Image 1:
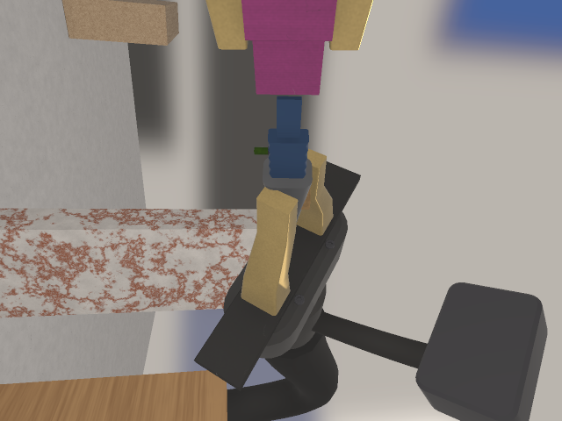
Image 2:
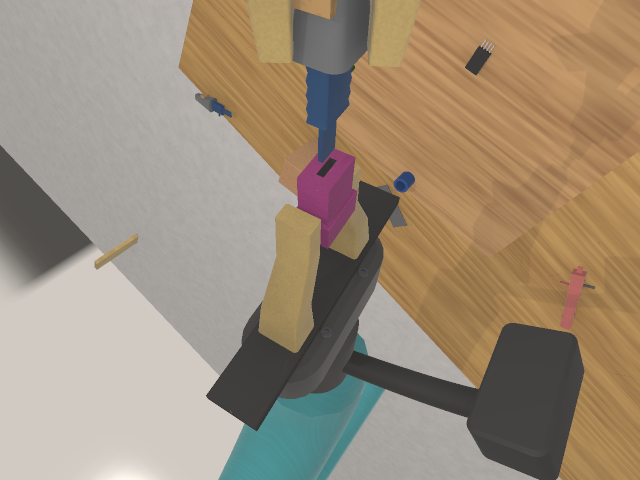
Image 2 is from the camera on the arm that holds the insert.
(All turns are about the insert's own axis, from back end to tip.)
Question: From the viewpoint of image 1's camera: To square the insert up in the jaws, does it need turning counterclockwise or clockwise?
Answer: Clockwise
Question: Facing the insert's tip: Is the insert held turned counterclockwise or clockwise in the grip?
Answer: Counterclockwise
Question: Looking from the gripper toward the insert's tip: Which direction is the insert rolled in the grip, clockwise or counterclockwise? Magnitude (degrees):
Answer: 28° clockwise
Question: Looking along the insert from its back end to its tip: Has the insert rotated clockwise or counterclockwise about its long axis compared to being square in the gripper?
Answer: Clockwise
